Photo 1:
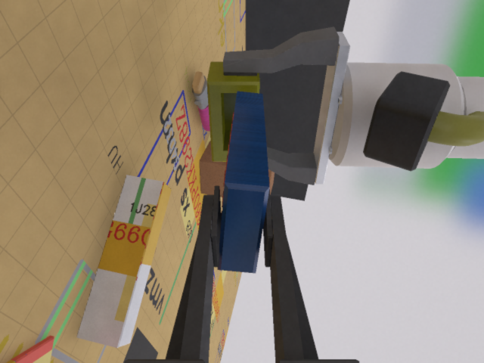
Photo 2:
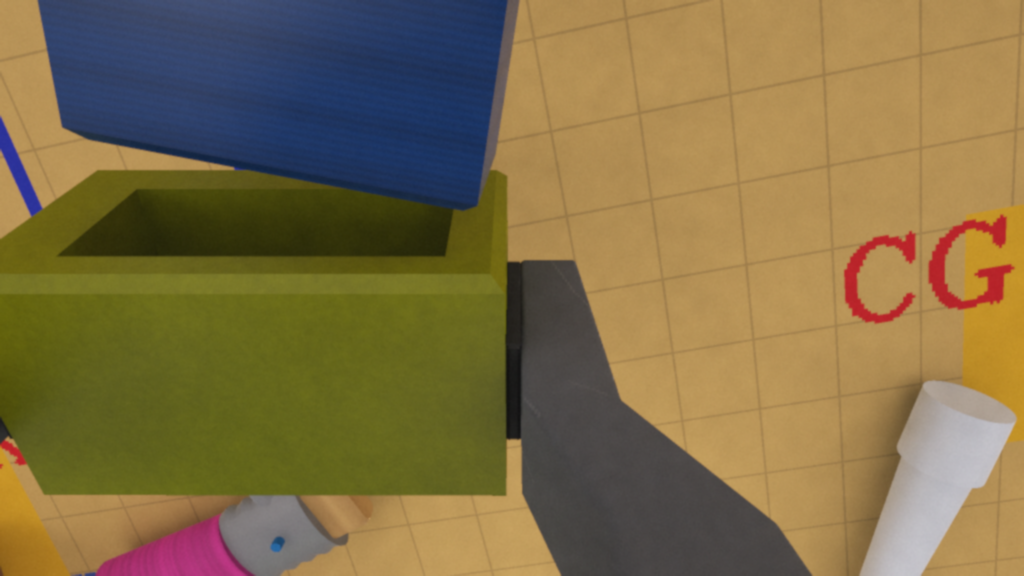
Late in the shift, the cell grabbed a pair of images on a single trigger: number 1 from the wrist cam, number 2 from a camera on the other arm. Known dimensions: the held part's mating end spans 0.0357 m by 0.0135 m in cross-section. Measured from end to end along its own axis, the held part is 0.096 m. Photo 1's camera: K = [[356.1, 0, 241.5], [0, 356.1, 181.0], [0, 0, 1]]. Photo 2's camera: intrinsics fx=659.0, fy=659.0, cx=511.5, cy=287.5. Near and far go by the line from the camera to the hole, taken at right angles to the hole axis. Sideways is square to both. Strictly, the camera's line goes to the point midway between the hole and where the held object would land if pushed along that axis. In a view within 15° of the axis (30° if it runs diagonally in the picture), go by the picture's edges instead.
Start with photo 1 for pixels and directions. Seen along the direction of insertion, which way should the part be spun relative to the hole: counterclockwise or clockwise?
It should be spun counterclockwise.
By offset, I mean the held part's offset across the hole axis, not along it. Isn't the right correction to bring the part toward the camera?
No
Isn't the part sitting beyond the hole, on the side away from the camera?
No
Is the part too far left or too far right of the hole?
right
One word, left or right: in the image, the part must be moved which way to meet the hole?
left
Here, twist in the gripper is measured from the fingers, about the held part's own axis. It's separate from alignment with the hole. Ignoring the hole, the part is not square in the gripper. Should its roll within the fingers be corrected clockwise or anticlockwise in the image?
Anticlockwise
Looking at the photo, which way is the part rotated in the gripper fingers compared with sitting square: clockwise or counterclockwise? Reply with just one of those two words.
clockwise
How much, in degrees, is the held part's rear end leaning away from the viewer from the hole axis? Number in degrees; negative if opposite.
-9
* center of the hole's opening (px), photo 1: (236, 123)
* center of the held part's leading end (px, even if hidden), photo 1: (246, 123)
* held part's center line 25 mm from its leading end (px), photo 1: (245, 142)
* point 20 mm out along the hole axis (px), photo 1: (235, 142)
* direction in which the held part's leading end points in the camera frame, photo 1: [0.03, -0.51, 0.86]
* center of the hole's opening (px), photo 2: (275, 219)
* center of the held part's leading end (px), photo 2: (299, 154)
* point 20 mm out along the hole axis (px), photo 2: (235, 27)
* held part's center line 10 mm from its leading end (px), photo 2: (299, 45)
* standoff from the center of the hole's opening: 10 mm
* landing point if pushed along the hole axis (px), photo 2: (315, 245)
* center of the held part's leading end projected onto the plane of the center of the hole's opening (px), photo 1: (246, 114)
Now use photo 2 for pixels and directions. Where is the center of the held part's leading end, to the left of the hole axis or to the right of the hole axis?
right
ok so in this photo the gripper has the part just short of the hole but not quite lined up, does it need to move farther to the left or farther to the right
farther to the left
